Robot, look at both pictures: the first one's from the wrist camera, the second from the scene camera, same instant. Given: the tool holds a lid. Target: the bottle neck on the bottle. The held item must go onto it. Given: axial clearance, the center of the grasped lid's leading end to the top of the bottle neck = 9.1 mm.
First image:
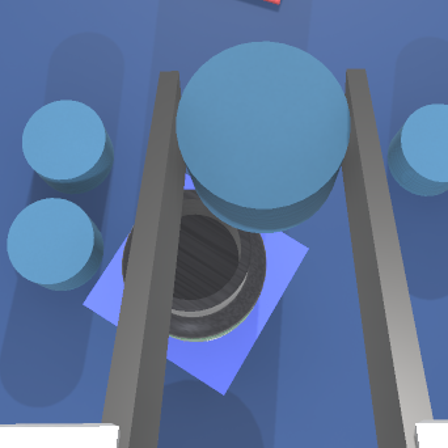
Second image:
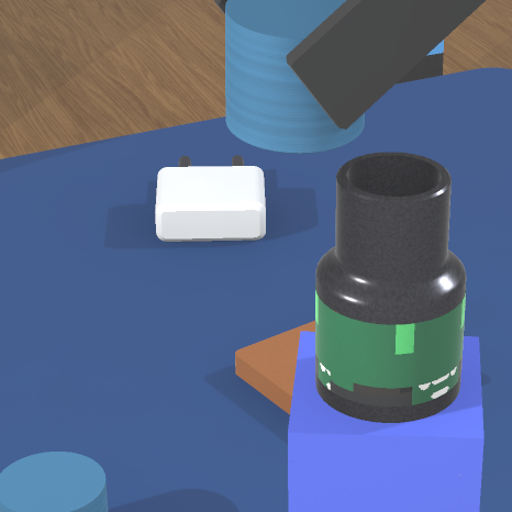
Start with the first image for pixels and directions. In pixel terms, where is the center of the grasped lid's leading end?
[263, 159]

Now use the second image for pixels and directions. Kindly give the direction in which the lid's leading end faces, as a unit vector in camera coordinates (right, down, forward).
[-0.07, 0.83, 0.55]

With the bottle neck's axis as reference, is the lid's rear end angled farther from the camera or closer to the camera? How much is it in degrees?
2.8° closer

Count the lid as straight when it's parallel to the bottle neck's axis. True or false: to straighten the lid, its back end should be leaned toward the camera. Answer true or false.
false

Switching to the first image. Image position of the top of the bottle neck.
[191, 248]

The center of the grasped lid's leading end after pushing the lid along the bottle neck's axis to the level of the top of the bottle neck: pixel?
[261, 170]

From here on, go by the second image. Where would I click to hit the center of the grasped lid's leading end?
[295, 121]

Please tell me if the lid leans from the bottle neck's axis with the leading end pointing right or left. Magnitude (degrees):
1.4° left

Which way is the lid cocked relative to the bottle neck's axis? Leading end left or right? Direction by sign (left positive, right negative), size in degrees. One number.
+1.4

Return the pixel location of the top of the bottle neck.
[393, 175]

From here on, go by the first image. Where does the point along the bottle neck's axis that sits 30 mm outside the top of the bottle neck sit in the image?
[184, 221]

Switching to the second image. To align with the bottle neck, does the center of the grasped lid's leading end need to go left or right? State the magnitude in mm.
19.3 mm right

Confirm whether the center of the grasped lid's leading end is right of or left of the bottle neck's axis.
Left

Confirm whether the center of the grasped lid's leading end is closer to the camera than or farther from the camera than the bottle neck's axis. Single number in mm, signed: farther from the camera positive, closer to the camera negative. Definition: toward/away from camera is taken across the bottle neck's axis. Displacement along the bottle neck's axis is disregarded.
+4.2

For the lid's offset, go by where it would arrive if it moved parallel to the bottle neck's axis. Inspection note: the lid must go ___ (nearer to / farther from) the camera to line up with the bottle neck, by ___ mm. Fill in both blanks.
Nearer to, 4.2 mm

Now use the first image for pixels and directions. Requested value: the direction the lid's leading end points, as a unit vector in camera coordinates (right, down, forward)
[0.01, 0.32, 0.95]

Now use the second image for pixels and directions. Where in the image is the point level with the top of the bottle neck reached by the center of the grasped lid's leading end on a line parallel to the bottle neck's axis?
[295, 164]

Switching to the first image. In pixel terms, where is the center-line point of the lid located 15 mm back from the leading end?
[263, 137]

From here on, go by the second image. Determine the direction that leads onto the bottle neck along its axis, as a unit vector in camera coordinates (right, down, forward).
[-0.05, 0.86, 0.51]

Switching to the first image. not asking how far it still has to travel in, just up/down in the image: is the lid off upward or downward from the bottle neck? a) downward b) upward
b
